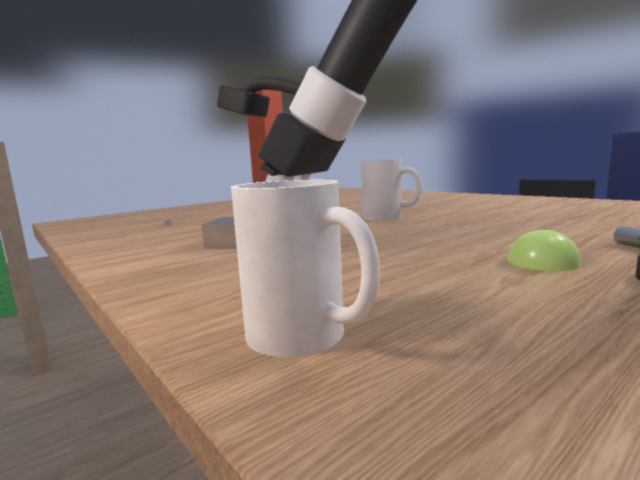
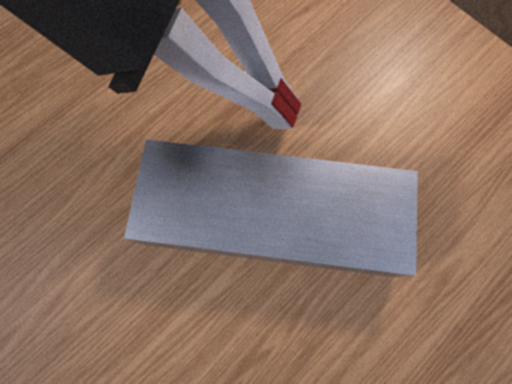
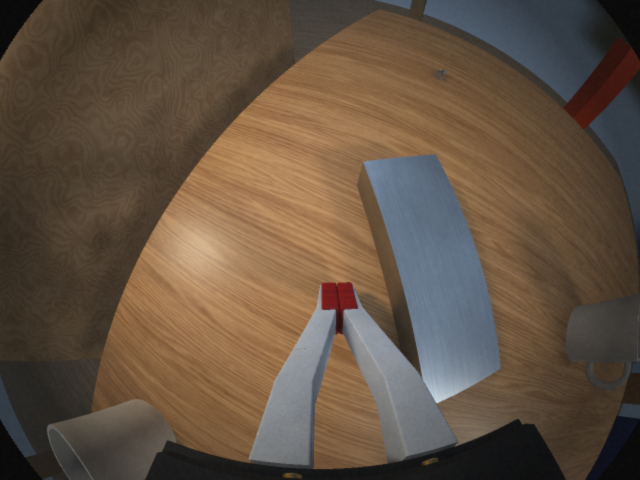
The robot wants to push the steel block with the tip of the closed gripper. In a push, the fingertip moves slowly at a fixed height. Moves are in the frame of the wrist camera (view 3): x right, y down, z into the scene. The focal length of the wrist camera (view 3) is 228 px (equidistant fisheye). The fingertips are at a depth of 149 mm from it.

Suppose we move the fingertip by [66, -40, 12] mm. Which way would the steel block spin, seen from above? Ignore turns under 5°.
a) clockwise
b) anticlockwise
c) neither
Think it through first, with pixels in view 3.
The push goes from [336, 295] to [421, 235].
In view 3, it goes mostly right.
The center of mass is at [432, 272].
The push's line passes above the center of mass.
Pushing right, above the center of mass, turns it clockwise.
Answer: a

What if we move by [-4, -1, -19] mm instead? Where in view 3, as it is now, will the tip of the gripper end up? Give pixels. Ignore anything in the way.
[331, 301]

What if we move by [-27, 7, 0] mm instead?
[295, 304]

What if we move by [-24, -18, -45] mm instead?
[292, 281]

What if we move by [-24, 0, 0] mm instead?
[299, 295]
